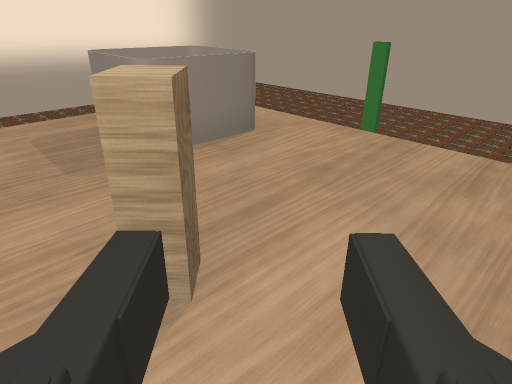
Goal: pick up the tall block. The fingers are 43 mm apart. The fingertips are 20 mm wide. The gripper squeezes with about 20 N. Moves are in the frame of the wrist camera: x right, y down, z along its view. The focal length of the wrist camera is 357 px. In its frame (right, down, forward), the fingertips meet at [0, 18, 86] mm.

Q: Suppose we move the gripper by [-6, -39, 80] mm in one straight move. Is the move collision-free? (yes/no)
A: no

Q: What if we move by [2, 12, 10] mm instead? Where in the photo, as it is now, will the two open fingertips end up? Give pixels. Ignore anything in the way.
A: [181, 301] and [341, 303]

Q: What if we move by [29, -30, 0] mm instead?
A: [287, 142] and [466, 144]
